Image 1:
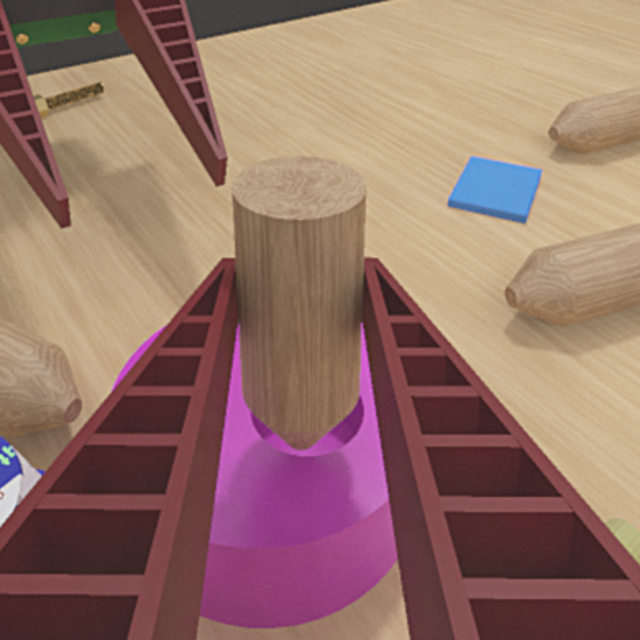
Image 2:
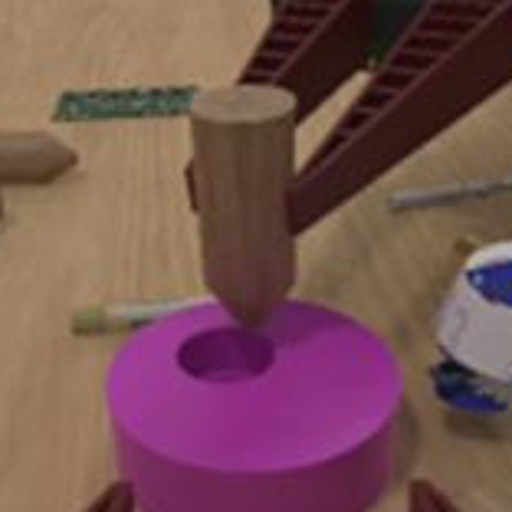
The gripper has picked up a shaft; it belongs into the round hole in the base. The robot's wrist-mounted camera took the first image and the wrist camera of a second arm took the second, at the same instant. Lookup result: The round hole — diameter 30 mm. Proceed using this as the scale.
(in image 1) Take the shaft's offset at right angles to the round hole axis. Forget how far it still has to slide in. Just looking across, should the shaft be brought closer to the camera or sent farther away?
farther away

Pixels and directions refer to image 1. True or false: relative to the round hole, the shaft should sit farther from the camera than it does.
True

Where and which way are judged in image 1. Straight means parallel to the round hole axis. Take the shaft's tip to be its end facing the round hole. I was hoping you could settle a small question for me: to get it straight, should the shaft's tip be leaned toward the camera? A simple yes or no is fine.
No

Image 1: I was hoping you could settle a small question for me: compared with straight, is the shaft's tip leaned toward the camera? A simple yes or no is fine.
Yes

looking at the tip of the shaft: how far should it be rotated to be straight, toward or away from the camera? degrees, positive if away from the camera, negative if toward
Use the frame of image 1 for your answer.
+2.3°

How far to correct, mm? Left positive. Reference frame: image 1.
-1.6 mm

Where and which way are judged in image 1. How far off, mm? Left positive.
1.6 mm
